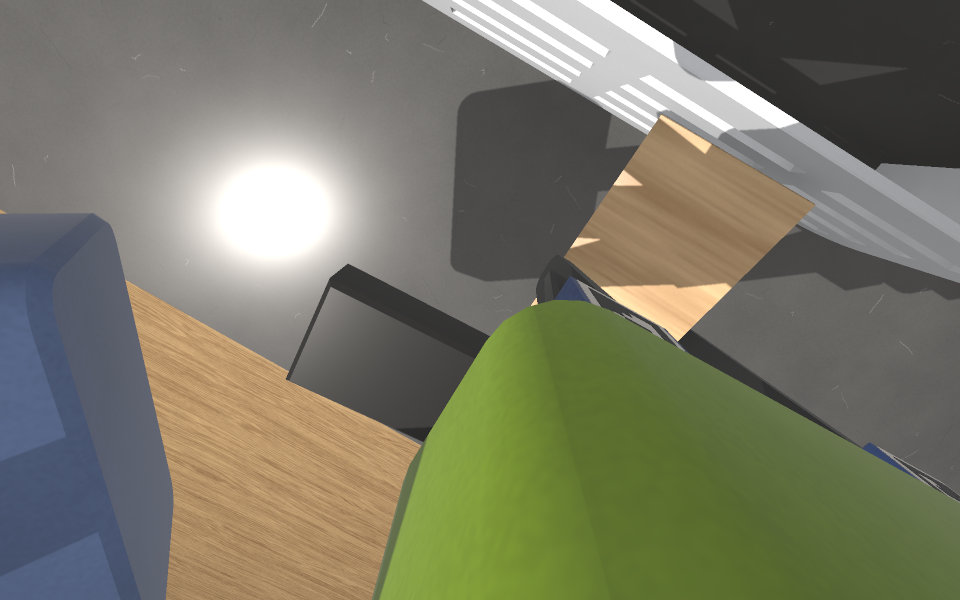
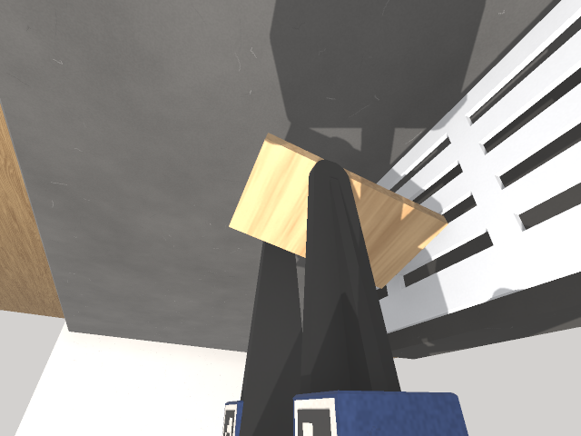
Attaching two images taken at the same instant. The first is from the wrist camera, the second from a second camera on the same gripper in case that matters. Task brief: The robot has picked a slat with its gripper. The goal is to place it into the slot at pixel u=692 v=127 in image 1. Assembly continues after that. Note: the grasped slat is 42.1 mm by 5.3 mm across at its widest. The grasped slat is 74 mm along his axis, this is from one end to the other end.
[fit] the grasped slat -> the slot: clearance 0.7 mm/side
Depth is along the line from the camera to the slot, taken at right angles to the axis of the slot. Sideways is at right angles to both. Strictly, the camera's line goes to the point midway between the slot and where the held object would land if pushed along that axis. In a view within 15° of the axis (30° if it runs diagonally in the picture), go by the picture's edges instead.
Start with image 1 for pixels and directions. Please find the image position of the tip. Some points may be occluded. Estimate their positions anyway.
[735, 157]

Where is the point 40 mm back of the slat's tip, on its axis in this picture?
[634, 279]

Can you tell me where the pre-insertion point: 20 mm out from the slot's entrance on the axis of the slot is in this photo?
[646, 196]

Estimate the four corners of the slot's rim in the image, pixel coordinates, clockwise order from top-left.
[619, 86], [627, 83], [766, 168], [751, 167]

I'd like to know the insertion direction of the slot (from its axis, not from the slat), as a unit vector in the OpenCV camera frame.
[0.46, -0.82, -0.35]

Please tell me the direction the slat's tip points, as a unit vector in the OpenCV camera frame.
[0.43, -0.73, -0.53]

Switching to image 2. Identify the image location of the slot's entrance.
[428, 227]

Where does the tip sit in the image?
[410, 255]

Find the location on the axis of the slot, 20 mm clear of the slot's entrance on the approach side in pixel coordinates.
[388, 216]

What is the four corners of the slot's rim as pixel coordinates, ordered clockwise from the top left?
[392, 243], [470, 190], [477, 205], [395, 256]

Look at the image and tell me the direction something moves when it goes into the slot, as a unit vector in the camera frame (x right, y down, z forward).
[0.92, 0.23, 0.30]

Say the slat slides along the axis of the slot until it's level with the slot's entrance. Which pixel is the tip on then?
[415, 256]

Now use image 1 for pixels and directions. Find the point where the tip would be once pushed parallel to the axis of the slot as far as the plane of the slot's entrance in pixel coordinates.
[742, 147]

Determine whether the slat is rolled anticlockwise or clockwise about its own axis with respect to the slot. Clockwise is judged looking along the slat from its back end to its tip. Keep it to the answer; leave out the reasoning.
anticlockwise

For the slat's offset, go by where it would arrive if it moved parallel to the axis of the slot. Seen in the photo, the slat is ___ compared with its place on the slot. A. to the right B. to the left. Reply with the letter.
A

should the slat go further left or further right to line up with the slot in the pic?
further left

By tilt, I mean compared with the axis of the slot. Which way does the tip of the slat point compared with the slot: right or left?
Right

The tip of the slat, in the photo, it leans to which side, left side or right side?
right

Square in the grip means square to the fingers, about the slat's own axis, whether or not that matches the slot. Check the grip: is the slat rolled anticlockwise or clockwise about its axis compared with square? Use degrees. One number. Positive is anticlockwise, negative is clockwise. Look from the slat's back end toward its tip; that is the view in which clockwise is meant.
16

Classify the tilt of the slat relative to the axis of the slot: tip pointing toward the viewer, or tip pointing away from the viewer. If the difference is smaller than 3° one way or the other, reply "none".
toward

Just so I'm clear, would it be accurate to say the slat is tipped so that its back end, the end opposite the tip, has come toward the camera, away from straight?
No

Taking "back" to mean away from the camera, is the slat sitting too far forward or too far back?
too far forward

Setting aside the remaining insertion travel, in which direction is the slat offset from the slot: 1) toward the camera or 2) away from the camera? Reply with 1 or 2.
1
